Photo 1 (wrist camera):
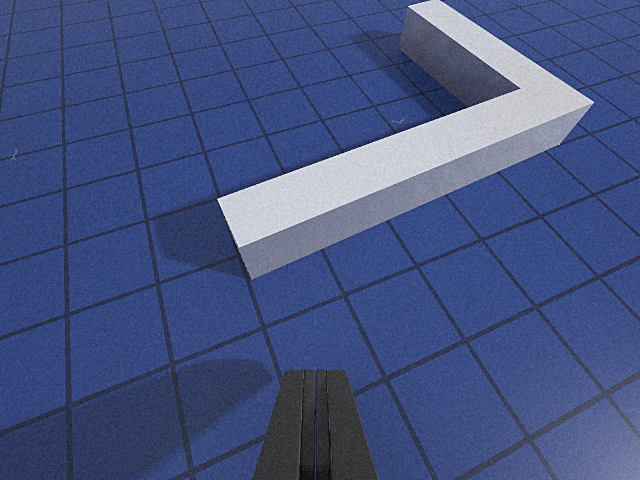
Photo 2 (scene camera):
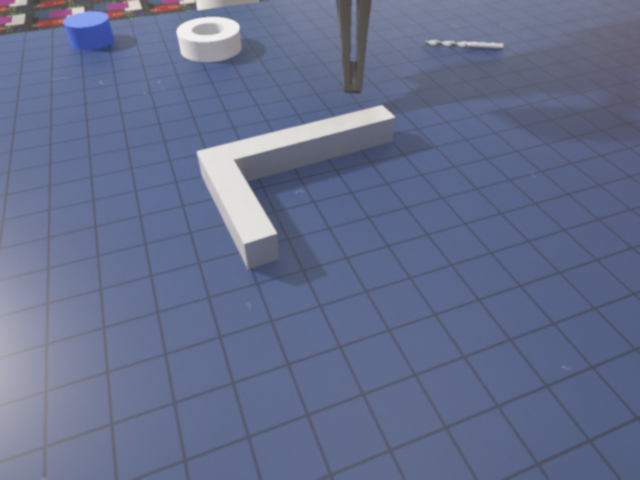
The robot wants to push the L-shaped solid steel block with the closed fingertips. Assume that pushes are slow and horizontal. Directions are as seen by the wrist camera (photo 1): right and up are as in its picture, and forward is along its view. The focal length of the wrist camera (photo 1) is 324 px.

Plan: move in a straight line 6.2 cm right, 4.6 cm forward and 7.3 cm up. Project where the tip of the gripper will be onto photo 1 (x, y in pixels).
(484, 127)

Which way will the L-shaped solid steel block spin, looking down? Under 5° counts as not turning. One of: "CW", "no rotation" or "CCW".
no rotation
